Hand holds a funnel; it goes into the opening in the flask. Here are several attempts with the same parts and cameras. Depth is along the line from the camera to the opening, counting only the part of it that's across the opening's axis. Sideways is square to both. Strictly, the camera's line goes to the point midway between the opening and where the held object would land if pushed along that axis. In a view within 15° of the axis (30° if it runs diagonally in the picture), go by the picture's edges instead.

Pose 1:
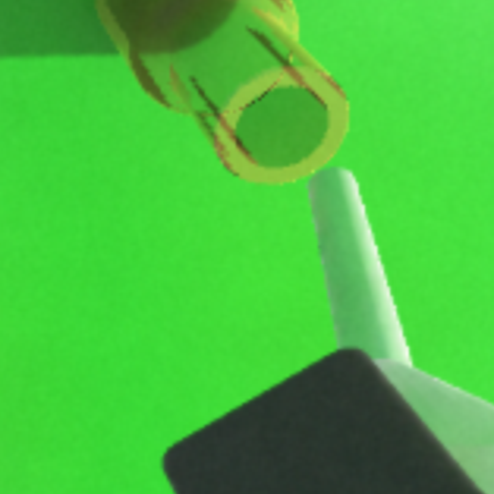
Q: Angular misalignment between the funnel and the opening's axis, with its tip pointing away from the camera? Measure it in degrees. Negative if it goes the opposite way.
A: -3.0

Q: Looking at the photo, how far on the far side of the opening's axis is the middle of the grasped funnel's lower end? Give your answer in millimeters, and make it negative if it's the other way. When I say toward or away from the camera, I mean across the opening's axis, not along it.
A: -0.6

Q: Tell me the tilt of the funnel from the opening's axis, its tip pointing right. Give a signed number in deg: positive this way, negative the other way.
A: 14.6

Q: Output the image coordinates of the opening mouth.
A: (281, 127)

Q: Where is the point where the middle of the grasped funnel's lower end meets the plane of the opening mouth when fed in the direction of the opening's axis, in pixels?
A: (281, 123)

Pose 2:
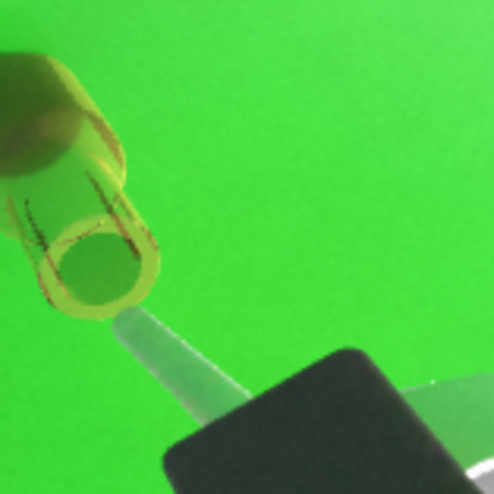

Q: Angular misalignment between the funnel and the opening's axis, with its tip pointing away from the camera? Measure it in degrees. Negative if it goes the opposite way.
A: 1.3

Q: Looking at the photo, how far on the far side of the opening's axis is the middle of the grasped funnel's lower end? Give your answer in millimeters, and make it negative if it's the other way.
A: -1.9

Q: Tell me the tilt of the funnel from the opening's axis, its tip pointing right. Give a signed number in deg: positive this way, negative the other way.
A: -11.4

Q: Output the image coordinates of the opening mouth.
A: (99, 269)

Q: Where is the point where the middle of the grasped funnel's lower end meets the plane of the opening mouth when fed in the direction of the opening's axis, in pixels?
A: (95, 258)

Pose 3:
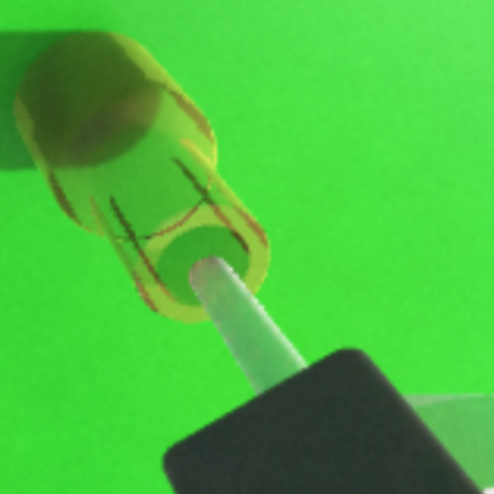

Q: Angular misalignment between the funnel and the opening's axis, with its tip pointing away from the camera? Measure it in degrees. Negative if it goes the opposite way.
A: 0.0

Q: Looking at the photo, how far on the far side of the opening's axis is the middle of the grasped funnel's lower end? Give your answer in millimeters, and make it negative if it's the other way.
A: 0.0

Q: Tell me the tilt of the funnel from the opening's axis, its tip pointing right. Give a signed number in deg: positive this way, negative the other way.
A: 0.0

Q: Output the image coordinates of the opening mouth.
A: (203, 266)

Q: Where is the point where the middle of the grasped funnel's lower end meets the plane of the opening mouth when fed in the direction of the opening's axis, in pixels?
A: (203, 266)

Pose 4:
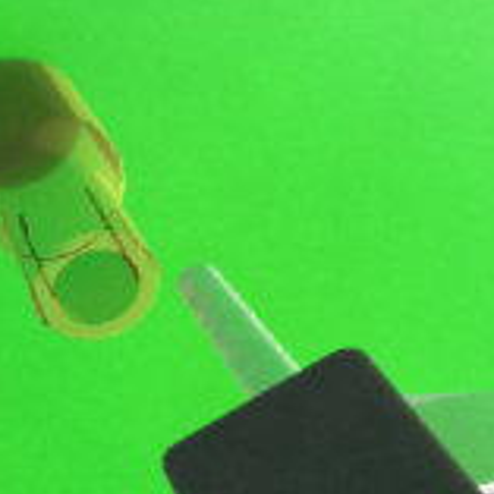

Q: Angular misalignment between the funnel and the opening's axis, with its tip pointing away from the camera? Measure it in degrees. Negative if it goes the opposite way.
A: 0.3

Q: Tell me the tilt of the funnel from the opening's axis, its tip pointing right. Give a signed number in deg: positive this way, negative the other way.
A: -1.6

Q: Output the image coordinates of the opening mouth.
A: (96, 288)

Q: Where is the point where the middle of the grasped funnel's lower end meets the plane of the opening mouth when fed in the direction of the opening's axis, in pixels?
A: (174, 246)

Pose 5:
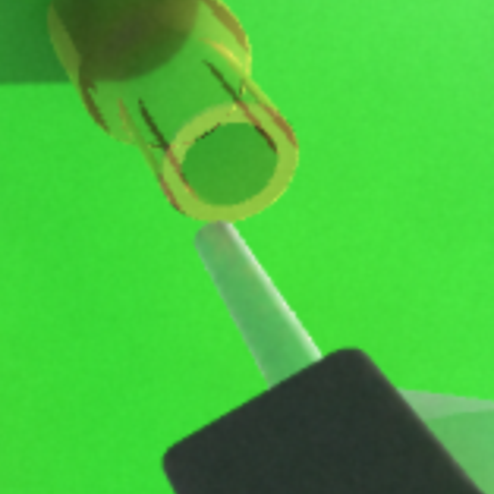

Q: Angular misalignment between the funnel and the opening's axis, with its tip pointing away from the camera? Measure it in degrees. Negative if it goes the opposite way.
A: -4.0

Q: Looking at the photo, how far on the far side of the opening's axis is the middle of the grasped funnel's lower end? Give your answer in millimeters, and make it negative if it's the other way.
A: 3.7

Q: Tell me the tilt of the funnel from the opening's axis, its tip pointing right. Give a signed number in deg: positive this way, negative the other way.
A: 0.0

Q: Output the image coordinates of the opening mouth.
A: (229, 165)

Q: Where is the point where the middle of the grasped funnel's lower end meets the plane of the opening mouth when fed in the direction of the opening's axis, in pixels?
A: (198, 210)
